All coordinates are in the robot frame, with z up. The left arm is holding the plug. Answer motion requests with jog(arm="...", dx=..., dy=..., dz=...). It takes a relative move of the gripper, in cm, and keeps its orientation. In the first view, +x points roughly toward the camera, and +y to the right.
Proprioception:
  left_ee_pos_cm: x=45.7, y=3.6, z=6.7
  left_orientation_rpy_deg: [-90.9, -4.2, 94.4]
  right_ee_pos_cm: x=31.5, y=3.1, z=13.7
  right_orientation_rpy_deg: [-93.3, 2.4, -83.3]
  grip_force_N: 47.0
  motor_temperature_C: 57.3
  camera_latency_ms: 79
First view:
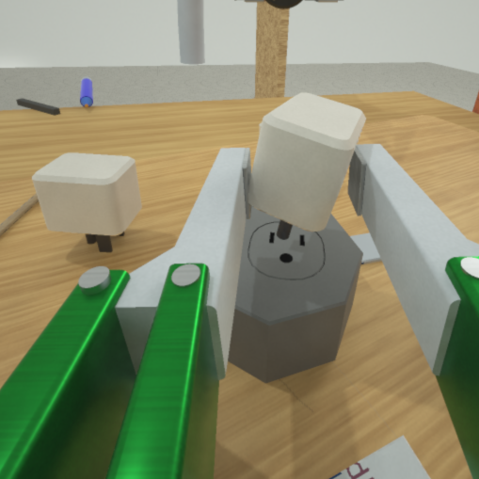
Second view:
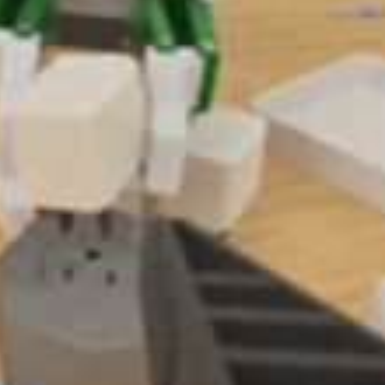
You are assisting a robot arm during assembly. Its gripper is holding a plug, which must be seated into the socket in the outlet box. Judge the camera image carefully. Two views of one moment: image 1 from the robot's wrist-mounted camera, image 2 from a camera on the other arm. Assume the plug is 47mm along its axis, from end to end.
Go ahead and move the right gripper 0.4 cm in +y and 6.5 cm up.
jog(arm="right", dx=0.0, dy=0.4, dz=6.5)
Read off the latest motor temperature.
57.3 C
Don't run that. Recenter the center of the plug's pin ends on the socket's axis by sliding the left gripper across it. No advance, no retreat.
jog(arm="left", dx=-0.4, dy=0.0, dz=0.0)
